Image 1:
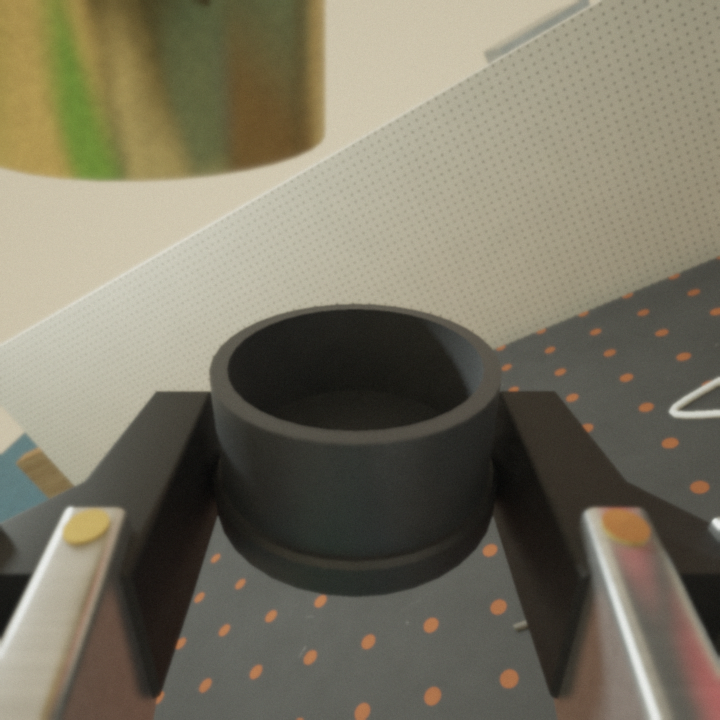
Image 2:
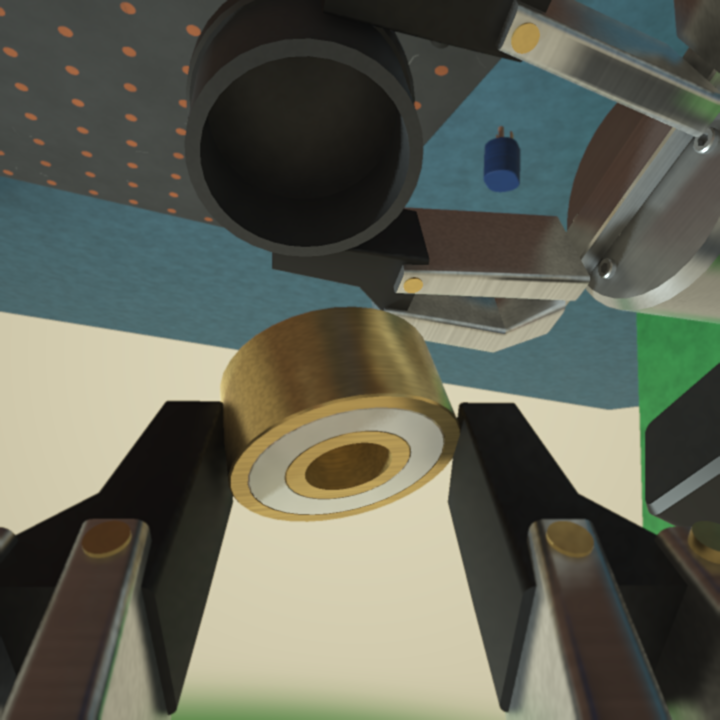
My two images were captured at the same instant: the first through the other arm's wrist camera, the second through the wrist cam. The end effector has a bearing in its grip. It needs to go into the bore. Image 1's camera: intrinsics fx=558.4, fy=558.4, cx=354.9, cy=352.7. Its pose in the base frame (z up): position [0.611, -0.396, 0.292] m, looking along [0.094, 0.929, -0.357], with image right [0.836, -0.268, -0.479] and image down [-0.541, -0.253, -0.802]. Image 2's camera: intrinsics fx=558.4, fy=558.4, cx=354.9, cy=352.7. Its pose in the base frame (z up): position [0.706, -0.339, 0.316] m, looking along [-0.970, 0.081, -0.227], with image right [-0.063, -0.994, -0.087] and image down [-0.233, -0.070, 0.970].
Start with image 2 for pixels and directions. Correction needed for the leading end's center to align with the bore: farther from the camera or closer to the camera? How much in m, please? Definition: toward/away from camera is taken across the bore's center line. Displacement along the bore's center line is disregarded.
closer, 0.0223 m

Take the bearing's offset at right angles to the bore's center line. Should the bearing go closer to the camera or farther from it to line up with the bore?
Closer

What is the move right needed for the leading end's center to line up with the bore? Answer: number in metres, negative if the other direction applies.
-0.0006

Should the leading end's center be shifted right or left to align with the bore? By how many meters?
left, 0.0006 m
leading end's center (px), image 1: (161, 129)
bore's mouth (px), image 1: (355, 357)
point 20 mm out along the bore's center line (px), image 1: (355, 221)
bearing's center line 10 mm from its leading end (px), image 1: (144, 24)
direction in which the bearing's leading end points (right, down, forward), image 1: [-0.03, 0.82, 0.57]
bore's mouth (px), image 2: (306, 165)
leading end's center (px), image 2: (327, 382)
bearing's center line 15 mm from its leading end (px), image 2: (346, 458)
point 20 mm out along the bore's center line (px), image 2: (312, 235)
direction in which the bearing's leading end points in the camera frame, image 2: [-0.23, -0.75, 0.63]
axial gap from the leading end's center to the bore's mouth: 0.0318 m
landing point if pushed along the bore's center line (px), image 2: (317, 261)
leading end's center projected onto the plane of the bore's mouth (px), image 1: (198, 380)

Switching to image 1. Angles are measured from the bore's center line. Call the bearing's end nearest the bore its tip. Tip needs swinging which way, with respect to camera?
Toward the camera.
